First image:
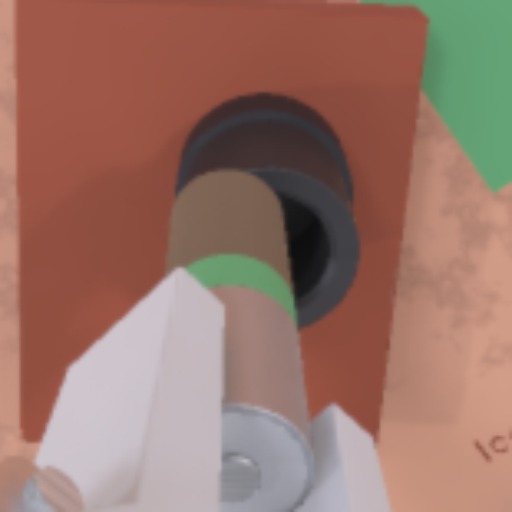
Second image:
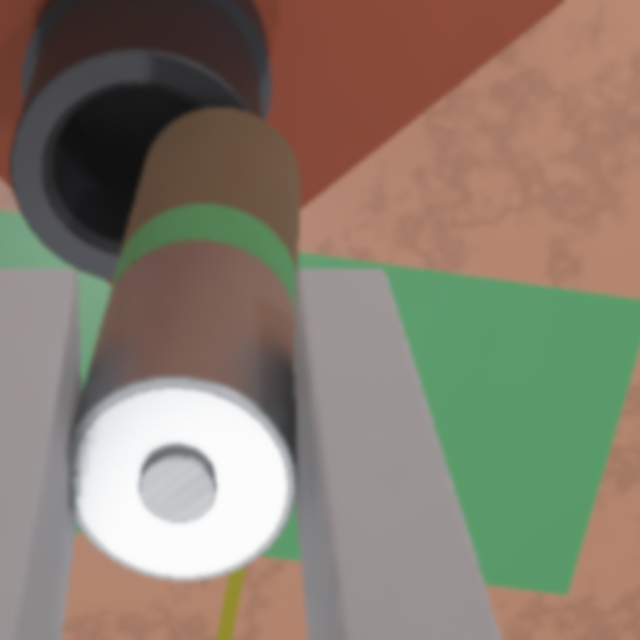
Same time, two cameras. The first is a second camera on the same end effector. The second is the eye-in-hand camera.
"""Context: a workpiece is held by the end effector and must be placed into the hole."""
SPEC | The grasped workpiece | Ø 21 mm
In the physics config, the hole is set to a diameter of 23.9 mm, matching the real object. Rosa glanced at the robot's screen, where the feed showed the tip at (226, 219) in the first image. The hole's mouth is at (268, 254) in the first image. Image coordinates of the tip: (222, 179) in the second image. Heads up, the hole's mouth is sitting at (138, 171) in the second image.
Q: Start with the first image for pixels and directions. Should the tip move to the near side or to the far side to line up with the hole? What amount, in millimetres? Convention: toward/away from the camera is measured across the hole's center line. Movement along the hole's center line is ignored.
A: 8.4 mm to the far side
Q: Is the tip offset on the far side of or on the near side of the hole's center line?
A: near side
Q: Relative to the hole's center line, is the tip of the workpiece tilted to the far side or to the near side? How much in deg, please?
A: 5° to the near side
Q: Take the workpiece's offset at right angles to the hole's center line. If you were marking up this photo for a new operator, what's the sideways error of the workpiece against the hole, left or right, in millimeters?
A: Left, 7.7 mm
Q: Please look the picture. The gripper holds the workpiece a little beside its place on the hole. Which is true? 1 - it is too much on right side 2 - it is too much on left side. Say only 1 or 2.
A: 2
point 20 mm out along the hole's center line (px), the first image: (272, 302)
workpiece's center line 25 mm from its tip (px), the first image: (228, 288)
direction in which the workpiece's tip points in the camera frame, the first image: [-0.02, -0.41, 0.91]
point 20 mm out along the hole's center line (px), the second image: (131, 240)
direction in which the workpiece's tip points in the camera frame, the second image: [0.07, -0.29, 0.95]
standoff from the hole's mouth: 2.2 mm
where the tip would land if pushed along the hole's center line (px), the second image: (221, 172)
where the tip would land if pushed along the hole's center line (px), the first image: (226, 215)
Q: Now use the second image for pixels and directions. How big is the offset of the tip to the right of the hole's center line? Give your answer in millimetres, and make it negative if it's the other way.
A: 11.4
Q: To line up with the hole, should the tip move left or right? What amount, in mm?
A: 11.4 mm left
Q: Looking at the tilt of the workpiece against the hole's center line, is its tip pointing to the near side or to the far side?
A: far side
